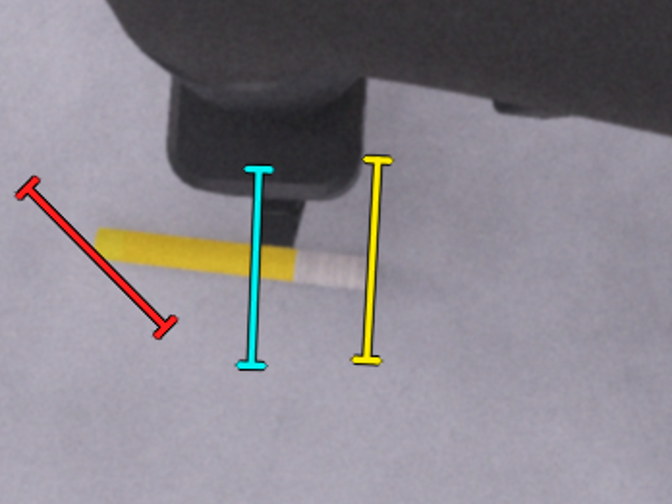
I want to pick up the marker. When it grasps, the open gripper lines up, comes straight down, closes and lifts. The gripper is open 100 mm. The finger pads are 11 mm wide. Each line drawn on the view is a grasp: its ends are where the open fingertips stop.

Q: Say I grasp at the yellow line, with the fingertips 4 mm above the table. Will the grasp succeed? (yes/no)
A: yes
